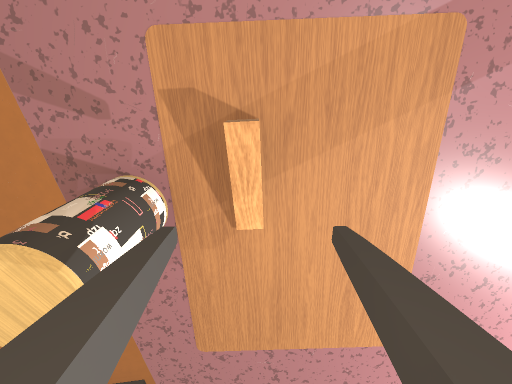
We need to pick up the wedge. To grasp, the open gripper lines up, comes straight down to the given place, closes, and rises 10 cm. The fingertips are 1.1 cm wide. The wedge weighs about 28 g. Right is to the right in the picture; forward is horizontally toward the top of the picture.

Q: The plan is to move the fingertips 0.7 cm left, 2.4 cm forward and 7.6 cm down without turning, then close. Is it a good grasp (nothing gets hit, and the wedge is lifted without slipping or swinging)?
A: Yes.

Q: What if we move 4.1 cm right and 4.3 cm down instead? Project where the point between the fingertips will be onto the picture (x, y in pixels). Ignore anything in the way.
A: (306, 205)

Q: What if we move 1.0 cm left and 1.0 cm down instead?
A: (239, 225)

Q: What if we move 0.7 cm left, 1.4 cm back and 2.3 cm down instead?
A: (245, 234)

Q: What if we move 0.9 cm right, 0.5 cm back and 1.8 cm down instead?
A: (268, 226)
